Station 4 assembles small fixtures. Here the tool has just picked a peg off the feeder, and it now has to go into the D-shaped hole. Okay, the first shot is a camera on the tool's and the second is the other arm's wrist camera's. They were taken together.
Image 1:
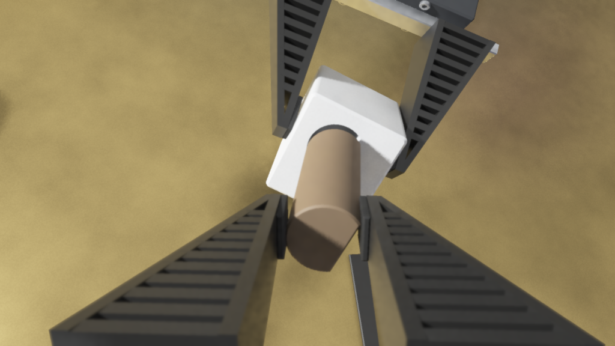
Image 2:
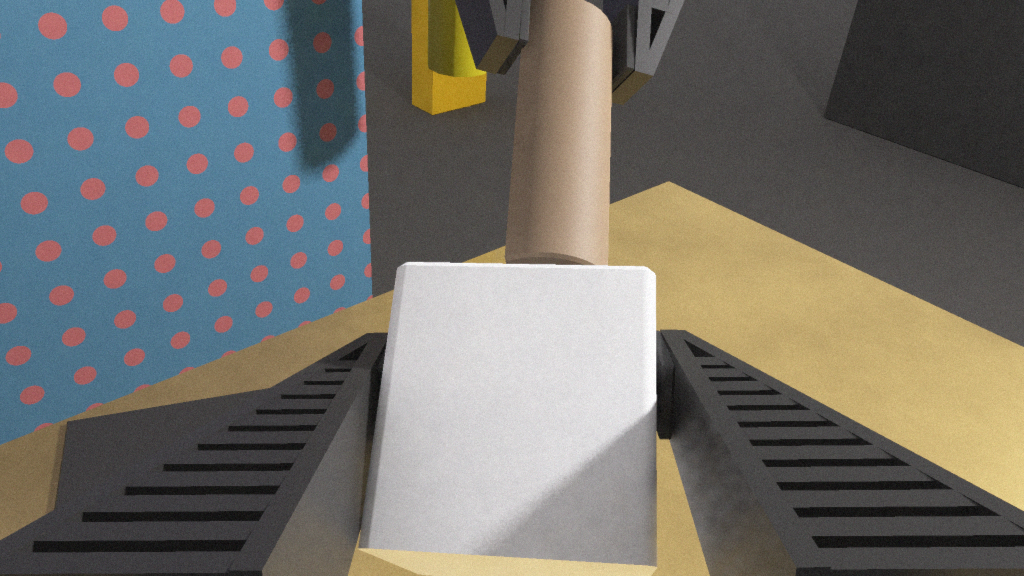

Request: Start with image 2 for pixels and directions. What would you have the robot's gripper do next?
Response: It's lined up and straight, so slide it straight in.
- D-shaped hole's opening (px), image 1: (334, 151)
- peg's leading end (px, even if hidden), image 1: (334, 155)
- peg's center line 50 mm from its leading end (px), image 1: (326, 223)
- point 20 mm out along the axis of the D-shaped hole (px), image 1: (332, 173)
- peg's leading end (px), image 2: (544, 283)
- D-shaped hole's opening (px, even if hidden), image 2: (543, 304)
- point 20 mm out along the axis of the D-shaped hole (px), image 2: (549, 209)
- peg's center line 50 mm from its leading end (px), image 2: (556, 66)
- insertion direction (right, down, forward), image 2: [-0.07, 0.91, -0.41]
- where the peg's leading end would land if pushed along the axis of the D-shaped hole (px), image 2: (543, 304)
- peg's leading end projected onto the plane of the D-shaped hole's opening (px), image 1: (334, 151)
